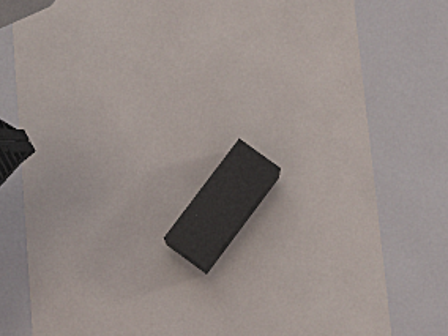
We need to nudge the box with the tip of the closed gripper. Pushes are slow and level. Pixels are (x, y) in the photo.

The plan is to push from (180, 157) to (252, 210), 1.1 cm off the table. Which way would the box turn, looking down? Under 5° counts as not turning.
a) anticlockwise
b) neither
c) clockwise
c
